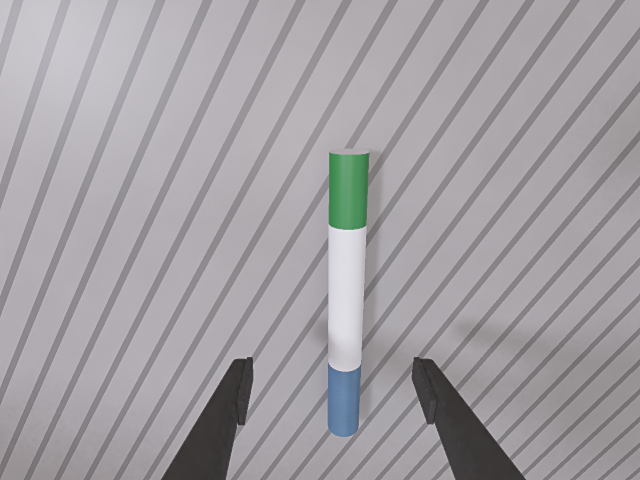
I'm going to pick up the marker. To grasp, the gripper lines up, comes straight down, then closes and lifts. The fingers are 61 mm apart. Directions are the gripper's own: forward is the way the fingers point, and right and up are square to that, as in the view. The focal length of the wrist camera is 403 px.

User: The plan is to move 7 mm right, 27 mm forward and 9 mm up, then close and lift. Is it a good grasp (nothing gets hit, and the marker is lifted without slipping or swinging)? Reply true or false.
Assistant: false

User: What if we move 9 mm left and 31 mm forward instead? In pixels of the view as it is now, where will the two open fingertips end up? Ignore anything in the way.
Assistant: [241, 322] and [375, 322]

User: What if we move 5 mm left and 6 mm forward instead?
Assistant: [242, 356] and [395, 356]

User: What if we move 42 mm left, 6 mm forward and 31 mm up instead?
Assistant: [136, 286] and [304, 287]

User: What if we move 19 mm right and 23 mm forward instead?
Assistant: [304, 332] and [443, 332]
